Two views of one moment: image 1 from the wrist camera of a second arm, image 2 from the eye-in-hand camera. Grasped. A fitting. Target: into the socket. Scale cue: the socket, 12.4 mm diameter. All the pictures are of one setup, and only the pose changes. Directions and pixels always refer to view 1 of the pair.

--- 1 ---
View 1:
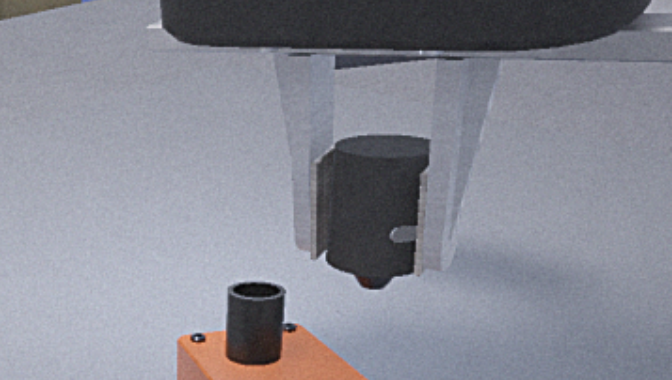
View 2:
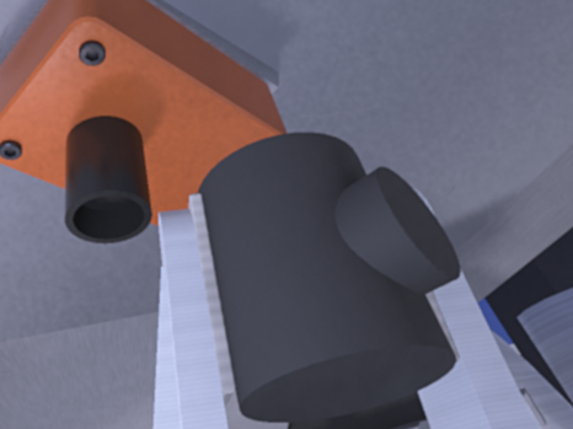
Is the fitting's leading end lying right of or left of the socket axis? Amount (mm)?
Right, 29 mm

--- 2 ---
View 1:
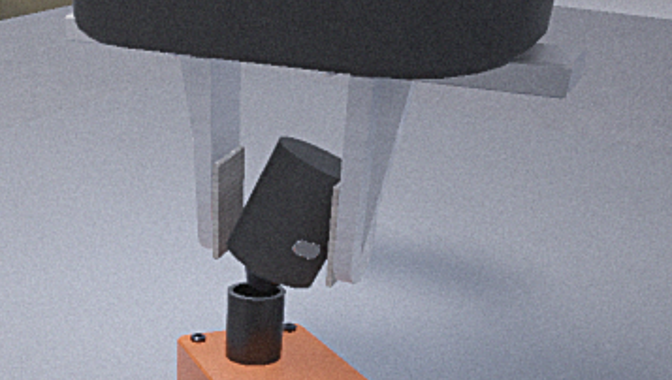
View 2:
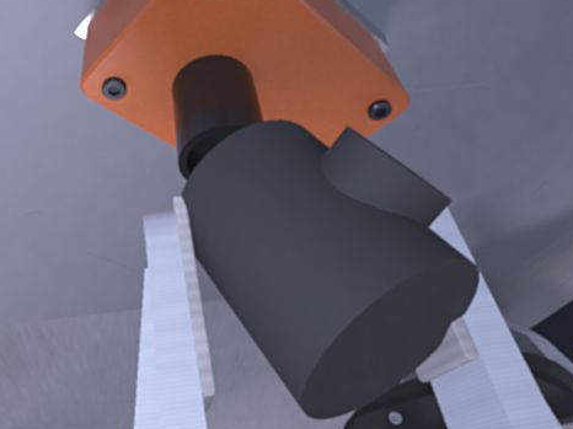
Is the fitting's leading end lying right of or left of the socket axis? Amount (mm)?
0 mm
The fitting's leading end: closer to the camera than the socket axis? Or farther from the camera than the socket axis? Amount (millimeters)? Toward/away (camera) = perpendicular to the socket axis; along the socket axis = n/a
0 mm

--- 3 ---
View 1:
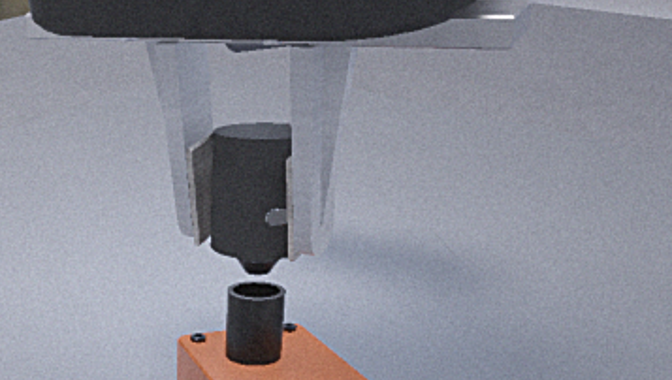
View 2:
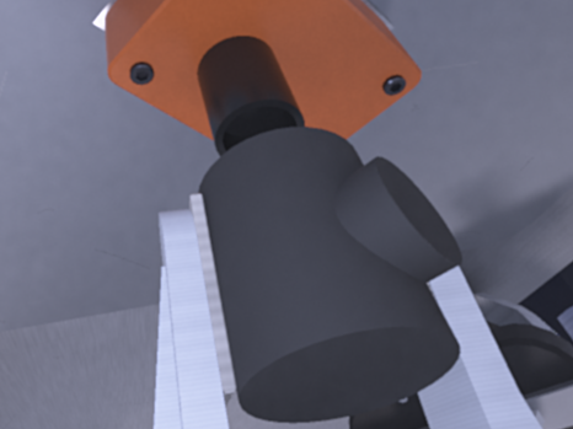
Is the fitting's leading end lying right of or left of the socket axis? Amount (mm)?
0 mm
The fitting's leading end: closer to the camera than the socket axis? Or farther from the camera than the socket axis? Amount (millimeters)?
0 mm

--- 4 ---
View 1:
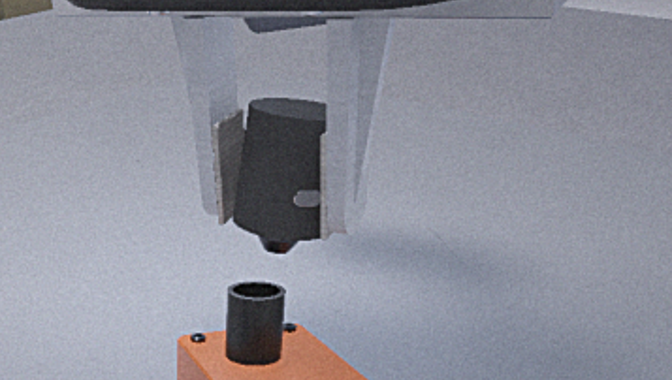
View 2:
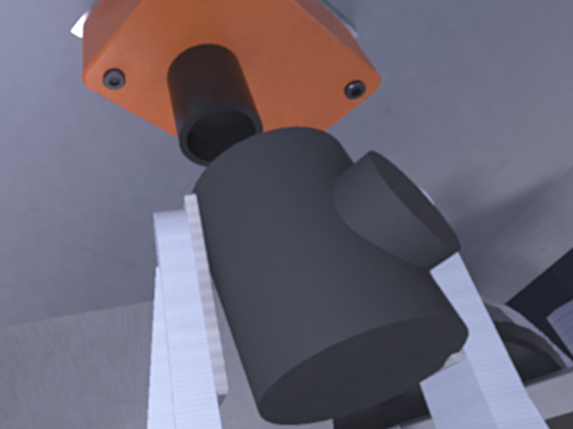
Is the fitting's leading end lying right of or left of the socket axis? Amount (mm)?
Right, 5 mm
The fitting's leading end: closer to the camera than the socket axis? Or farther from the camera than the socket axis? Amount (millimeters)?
Farther, 3 mm

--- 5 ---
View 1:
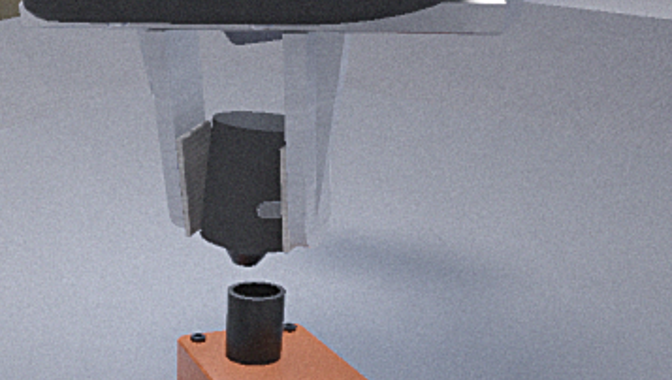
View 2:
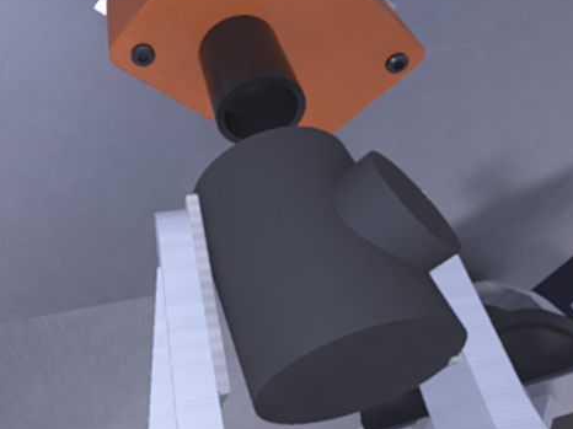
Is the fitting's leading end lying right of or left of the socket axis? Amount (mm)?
Left, 3 mm
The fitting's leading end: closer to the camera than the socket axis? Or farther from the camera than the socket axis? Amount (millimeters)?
Closer, 1 mm

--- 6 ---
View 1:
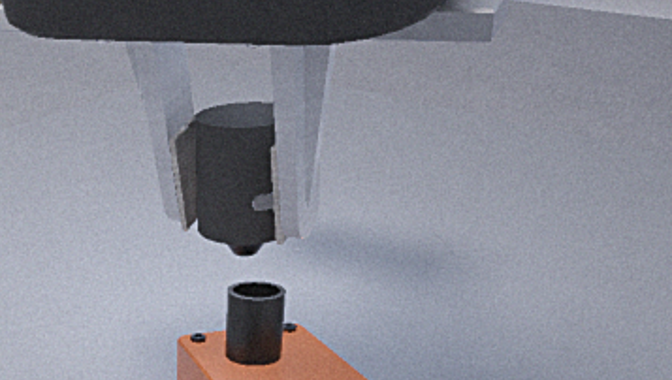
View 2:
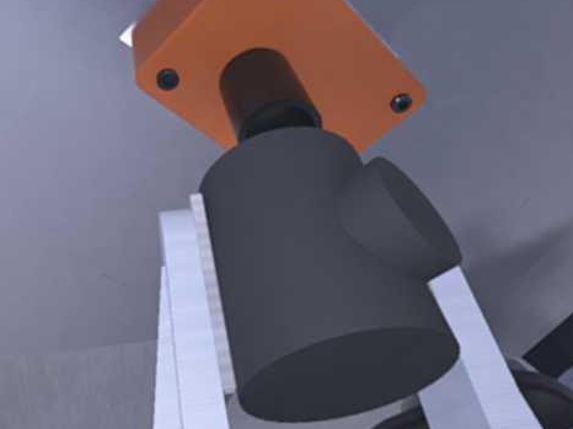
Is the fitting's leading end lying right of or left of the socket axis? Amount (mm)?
Left, 3 mm
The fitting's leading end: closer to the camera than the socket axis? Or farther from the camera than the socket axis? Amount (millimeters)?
Farther, 4 mm
